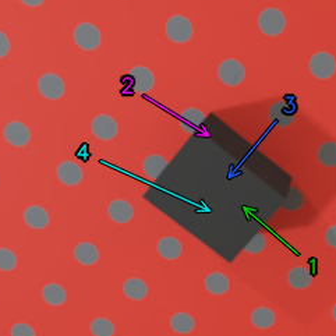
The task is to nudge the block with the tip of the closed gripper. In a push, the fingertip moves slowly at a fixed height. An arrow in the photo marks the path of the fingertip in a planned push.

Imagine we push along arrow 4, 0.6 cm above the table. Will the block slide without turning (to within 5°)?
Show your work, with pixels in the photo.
The push goes from (100, 161) to (209, 210).
In the photo, it goes mostly right.
The center of mass is at (220, 186). Projected to the push's height, it's at (224, 179).
The push's line passes below the center of mass.
Pushing right, below the center of mass, turns it counterclockwise.
Answer: No
